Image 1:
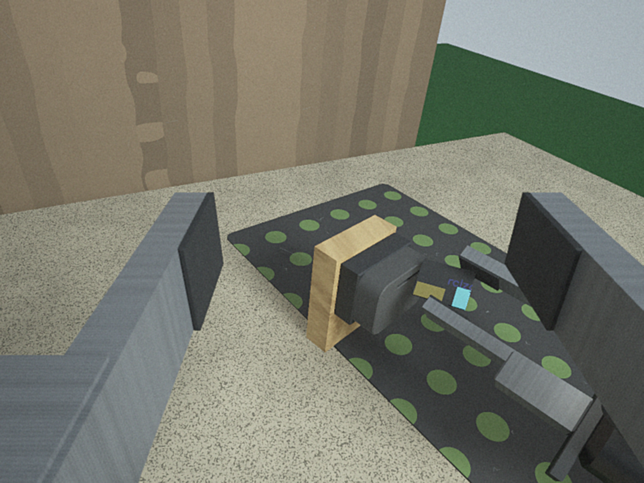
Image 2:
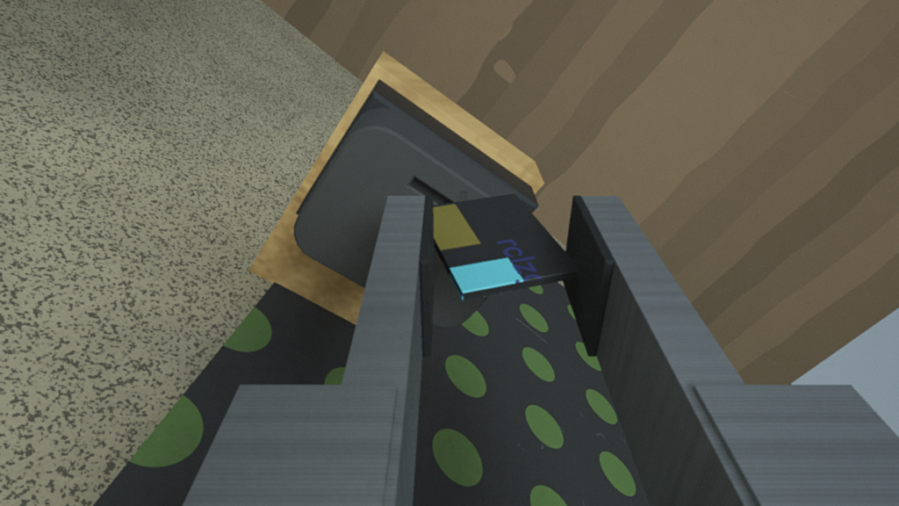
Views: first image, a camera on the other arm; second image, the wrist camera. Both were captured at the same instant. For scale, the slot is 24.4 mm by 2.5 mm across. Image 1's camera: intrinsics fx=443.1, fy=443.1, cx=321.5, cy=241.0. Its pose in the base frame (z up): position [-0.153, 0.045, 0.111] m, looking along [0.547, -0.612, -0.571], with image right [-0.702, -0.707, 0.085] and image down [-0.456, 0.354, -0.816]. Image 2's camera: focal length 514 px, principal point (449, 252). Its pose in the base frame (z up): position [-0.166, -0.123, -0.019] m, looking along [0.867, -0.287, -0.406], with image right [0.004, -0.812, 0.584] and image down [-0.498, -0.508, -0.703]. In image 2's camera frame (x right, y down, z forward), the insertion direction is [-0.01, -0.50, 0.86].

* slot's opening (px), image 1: (409, 278)
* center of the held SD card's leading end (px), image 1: (417, 276)
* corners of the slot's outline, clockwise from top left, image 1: (397, 285), (420, 269), (419, 272), (397, 288)
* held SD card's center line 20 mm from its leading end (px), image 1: (450, 285)
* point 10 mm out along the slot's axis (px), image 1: (422, 287)
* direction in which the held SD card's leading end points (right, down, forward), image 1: [-0.89, -0.24, 0.40]
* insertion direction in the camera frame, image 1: [-0.71, -0.45, 0.54]
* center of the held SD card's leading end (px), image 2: (467, 203)
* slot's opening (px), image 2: (452, 208)
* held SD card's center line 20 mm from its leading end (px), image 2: (499, 250)
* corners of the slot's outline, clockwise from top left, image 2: (414, 178), (494, 230), (488, 237), (408, 186)
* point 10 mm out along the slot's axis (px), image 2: (453, 227)
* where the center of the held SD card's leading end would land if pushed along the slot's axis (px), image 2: (466, 195)
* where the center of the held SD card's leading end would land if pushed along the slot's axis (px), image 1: (411, 272)
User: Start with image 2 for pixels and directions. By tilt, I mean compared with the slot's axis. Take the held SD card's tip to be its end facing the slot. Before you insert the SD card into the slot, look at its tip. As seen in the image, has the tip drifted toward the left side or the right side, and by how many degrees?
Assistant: The left side, 16.7 degrees
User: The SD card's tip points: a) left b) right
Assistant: a
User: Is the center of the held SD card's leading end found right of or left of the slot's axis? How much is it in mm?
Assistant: 4 mm right
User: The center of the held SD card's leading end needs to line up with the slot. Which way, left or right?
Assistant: left
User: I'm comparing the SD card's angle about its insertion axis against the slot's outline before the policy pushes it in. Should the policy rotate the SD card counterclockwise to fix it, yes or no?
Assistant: No.
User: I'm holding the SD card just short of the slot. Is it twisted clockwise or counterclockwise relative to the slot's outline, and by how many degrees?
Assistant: Counterclockwise, 35.7 degrees.
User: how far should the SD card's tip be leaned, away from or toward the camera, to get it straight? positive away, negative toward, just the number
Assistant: +5.8°
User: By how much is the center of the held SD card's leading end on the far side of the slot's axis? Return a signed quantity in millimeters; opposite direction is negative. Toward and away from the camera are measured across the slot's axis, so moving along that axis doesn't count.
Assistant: -3
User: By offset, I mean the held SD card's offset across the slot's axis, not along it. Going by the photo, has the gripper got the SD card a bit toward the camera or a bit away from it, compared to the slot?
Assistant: A bit toward the camera, 3 mm.
